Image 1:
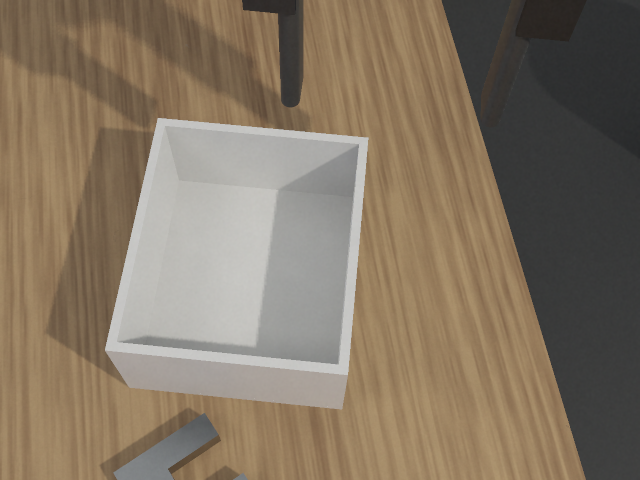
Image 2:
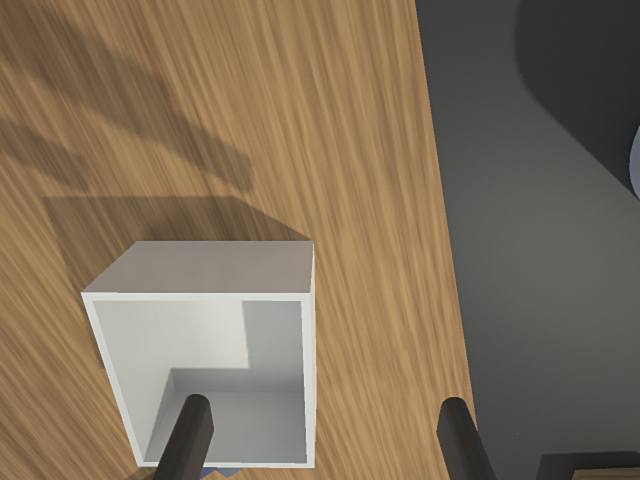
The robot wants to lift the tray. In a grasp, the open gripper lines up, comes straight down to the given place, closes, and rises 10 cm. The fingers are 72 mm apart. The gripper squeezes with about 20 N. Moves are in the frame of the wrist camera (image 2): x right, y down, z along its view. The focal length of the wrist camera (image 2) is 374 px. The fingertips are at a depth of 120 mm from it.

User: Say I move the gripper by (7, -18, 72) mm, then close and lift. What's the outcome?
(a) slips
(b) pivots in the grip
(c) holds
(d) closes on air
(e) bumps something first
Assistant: c

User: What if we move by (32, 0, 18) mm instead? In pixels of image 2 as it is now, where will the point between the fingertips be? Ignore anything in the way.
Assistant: (409, 392)

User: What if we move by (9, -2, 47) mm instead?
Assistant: (342, 360)
